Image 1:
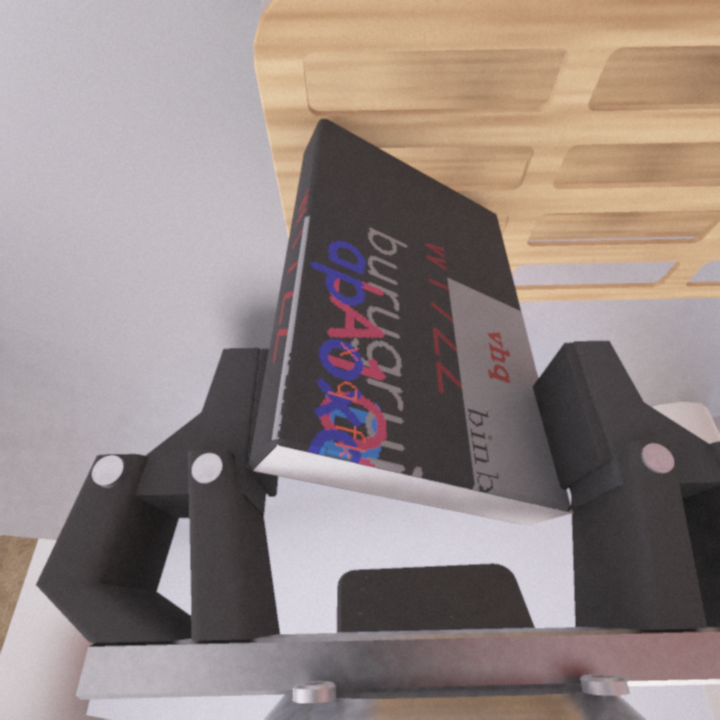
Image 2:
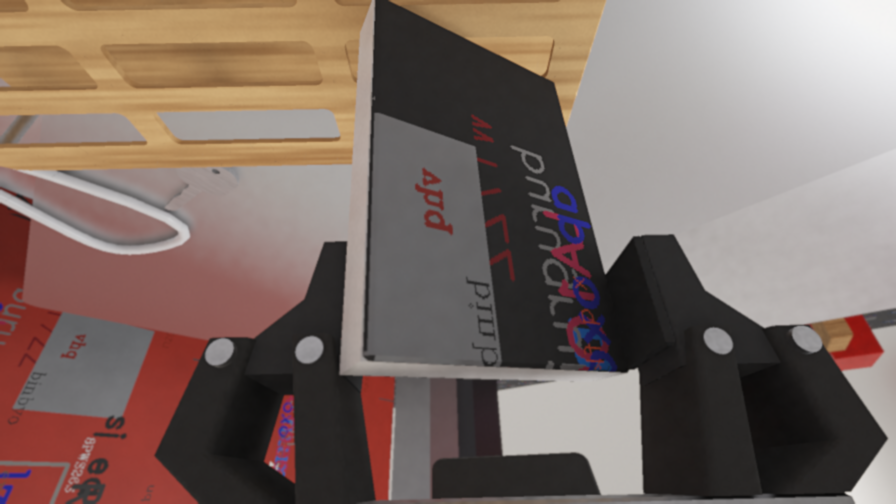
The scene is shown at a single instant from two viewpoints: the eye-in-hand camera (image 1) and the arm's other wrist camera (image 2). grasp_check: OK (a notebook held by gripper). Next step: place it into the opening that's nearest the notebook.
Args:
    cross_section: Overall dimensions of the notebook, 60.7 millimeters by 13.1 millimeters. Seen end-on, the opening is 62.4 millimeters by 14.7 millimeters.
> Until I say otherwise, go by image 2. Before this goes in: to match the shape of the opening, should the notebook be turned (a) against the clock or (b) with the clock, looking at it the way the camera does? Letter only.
a
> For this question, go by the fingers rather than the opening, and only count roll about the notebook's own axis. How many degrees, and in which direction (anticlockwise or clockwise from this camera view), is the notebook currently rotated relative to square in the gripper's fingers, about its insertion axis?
29°, clockwise
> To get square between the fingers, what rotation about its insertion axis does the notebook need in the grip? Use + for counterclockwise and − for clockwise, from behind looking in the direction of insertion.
29°
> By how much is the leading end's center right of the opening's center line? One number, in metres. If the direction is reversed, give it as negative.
0.005
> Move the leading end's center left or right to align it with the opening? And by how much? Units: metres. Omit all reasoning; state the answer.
0.005 m left
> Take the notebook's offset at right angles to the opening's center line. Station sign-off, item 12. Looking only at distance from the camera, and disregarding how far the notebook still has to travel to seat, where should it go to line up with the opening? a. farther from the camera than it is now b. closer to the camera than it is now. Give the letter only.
a
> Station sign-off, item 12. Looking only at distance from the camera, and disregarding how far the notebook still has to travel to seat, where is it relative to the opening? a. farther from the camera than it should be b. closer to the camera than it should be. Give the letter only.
b
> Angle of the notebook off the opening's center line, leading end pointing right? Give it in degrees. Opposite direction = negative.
-2
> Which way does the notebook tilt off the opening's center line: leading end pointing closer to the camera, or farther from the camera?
Closer
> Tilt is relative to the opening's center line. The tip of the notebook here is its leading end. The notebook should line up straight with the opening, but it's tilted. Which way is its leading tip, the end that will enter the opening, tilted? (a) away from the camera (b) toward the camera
b
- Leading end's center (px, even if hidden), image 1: [406, 187]
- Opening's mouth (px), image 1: [421, 170]
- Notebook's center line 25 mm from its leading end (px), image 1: [409, 243]
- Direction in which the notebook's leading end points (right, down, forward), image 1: [0.02, -0.82, 0.57]
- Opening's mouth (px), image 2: [449, 61]
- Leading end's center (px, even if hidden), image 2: [465, 60]
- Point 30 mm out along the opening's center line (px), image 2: [452, 129]
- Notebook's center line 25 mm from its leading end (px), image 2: [473, 123]
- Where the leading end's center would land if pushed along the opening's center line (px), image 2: [465, 53]
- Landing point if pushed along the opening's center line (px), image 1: [405, 178]
